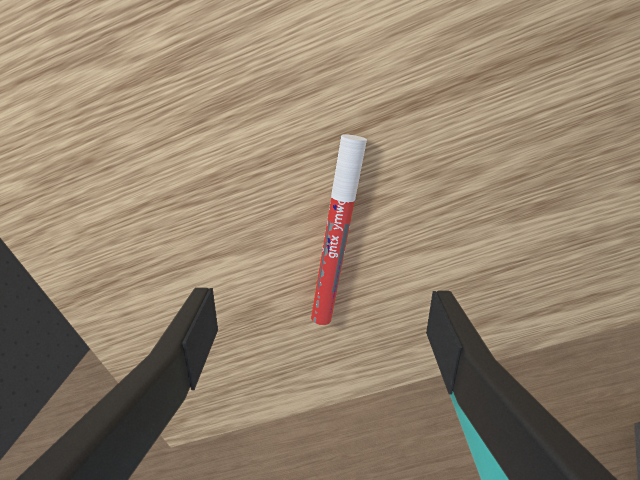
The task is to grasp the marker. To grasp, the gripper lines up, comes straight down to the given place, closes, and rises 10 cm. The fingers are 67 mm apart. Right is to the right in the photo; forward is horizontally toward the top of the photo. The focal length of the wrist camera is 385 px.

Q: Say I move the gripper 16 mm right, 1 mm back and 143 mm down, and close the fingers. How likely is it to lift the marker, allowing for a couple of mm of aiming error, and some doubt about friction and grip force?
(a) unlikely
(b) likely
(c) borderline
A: c

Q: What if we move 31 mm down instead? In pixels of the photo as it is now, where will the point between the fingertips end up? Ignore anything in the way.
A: [322, 263]

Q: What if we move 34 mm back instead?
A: [321, 389]

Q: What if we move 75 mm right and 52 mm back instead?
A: [524, 428]

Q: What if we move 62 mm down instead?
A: [323, 230]

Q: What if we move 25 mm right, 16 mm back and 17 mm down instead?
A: [388, 319]

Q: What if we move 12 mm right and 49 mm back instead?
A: [353, 420]

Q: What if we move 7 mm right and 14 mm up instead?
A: [347, 340]

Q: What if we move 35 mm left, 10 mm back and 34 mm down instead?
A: [237, 281]
